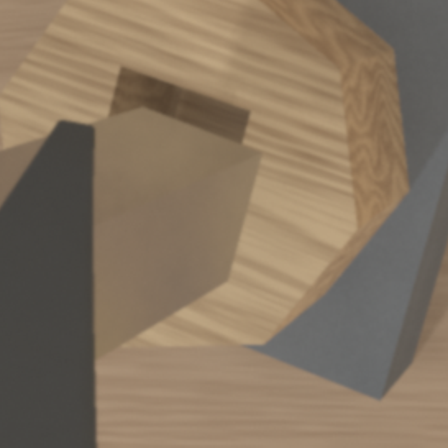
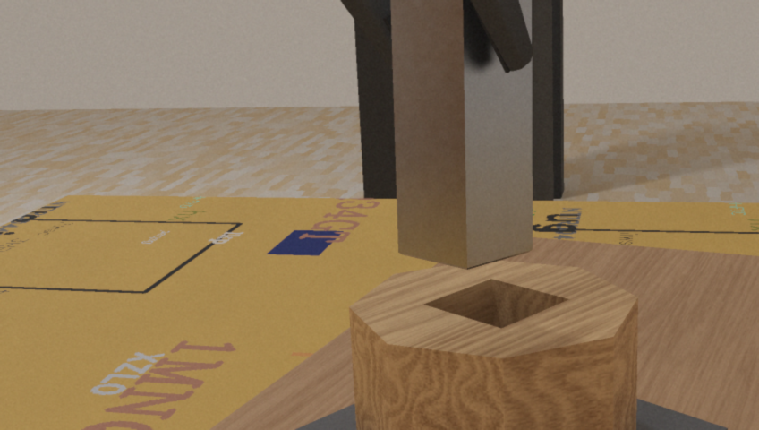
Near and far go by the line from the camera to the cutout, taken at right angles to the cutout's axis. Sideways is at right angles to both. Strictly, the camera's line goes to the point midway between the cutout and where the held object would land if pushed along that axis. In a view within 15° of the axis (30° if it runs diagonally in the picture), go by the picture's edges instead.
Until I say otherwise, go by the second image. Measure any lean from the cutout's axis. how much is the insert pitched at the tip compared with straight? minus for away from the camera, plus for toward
+3°
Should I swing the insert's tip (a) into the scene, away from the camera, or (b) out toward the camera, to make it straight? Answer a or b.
a
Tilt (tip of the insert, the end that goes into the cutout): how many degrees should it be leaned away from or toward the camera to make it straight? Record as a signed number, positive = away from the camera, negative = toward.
3°
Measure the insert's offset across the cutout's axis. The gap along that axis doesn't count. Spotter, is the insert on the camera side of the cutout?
Yes
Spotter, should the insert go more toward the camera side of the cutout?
No
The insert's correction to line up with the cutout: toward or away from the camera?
Away
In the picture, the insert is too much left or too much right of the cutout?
Too much left
